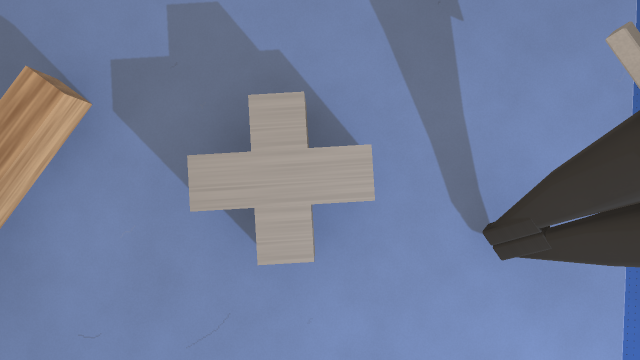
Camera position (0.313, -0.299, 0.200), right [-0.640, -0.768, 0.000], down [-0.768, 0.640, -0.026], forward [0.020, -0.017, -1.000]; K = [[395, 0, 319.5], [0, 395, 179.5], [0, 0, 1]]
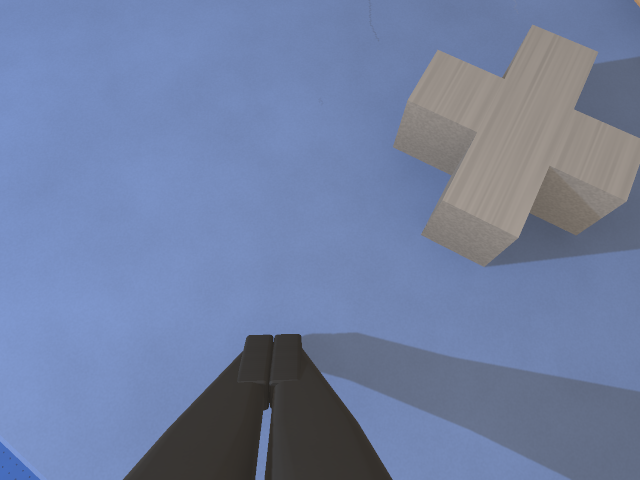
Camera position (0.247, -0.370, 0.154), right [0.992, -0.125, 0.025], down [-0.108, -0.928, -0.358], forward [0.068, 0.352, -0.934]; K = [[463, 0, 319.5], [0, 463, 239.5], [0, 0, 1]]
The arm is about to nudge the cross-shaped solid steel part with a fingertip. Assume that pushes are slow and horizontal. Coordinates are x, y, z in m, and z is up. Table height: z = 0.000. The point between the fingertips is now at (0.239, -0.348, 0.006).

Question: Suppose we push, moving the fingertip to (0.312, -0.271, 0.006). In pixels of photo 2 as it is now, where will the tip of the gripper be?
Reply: (446, 118)

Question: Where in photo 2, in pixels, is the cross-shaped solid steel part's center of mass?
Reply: (508, 144)

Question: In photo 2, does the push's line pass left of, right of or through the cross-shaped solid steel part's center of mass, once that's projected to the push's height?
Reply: Left of it

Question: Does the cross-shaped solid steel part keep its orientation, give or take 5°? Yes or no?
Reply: No
